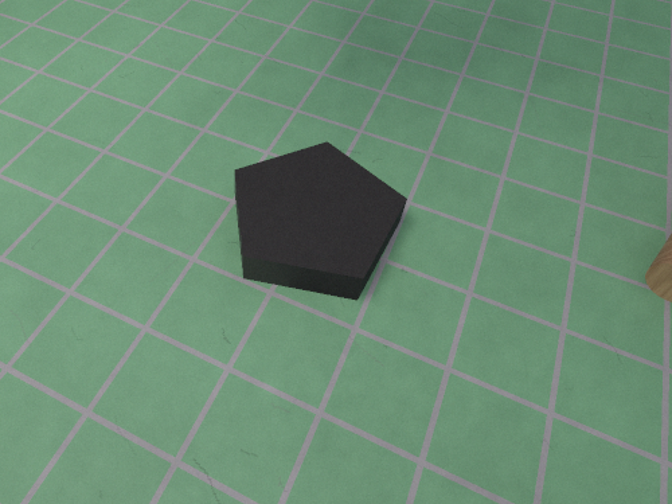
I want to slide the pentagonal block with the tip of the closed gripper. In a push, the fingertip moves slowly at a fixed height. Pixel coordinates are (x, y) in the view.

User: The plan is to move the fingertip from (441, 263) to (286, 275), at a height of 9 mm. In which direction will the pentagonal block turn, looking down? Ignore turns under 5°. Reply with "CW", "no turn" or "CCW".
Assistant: CW
